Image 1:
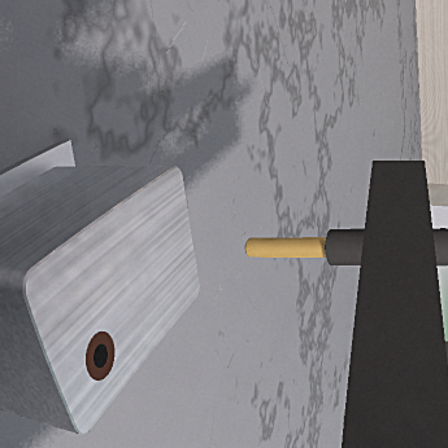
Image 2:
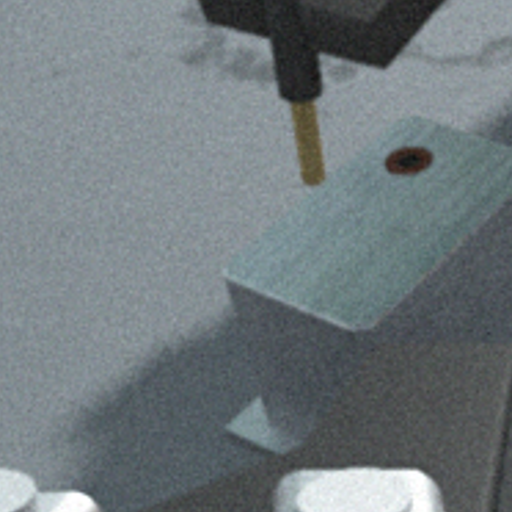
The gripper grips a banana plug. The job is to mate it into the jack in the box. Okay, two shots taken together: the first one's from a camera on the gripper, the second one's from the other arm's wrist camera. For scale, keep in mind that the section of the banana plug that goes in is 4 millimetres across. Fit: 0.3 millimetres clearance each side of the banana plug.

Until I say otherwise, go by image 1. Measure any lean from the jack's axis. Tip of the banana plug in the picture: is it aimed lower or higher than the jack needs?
lower

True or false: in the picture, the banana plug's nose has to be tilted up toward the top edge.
True

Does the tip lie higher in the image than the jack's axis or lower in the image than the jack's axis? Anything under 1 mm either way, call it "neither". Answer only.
higher

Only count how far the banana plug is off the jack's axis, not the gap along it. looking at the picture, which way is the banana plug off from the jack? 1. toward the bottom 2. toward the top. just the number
2

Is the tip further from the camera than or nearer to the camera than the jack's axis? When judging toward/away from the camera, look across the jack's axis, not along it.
further

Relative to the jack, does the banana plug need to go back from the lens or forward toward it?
Forward toward the lens, 20.8 mm.

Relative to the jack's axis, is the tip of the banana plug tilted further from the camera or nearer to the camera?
further

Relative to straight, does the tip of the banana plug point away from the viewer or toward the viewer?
away
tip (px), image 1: (247, 247)
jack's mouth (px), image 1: (100, 355)
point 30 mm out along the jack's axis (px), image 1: (247, 380)
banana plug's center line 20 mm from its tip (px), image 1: (340, 247)
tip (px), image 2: (314, 180)
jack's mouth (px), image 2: (408, 161)
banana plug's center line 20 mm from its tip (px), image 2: (299, 79)
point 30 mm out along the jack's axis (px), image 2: (380, 19)
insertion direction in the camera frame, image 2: [0.07, 0.74, 0.67]
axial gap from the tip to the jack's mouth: 19.0 mm
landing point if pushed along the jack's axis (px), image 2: (335, 270)
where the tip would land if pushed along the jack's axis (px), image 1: (168, 241)

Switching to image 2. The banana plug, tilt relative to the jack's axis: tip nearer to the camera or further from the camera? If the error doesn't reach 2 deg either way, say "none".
further

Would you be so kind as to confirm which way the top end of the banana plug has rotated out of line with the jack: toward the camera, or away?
Toward
